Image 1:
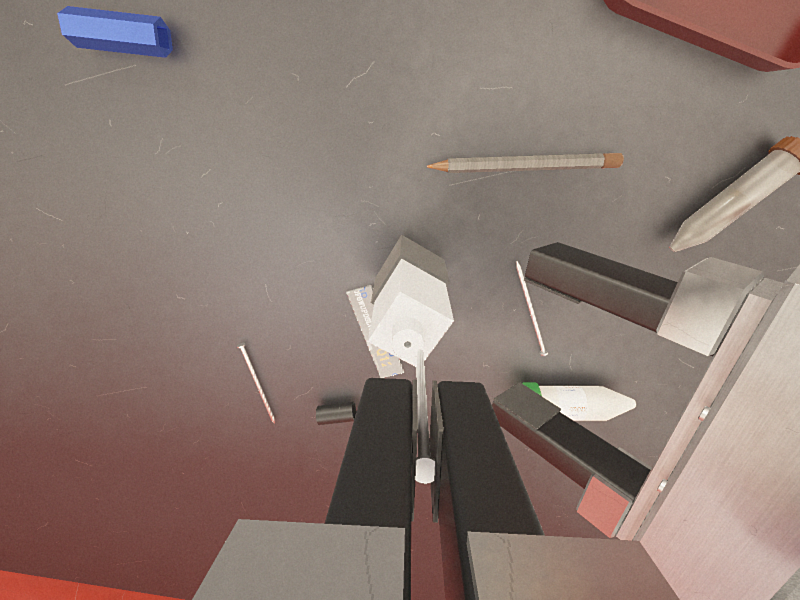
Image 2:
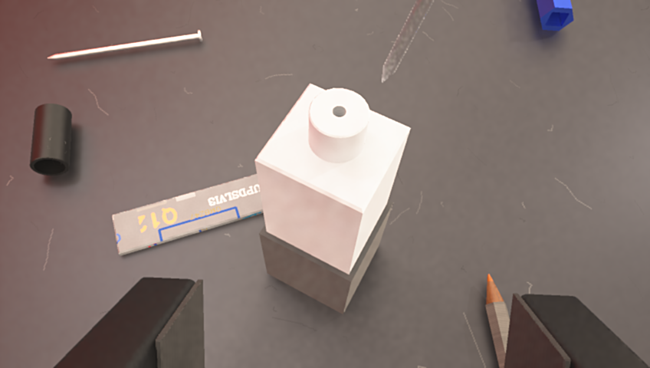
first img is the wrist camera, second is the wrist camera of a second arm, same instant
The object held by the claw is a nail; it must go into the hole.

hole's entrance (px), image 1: (407, 344)
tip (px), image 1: (419, 349)
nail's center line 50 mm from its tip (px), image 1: (422, 405)
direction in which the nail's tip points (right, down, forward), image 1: [0.03, -0.21, 0.98]
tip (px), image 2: (382, 81)
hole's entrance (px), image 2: (339, 111)
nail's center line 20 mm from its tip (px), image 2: (419, 11)
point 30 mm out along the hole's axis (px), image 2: (348, 21)
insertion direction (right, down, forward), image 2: [-0.03, 0.48, 0.87]
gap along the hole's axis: 17.2 mm
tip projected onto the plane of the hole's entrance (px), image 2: (373, 126)
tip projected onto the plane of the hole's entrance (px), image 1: (418, 329)
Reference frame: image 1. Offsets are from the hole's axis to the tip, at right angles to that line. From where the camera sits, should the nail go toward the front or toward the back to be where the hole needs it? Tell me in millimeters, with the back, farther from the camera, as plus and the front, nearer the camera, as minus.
+8.2 mm
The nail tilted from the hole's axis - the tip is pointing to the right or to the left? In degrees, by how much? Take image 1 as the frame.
0°
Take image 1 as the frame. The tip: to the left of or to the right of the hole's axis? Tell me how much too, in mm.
right, 5.2 mm
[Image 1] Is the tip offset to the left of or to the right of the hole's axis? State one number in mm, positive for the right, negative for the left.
5.2
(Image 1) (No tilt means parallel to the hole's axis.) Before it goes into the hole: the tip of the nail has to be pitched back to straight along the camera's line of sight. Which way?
Toward the lens
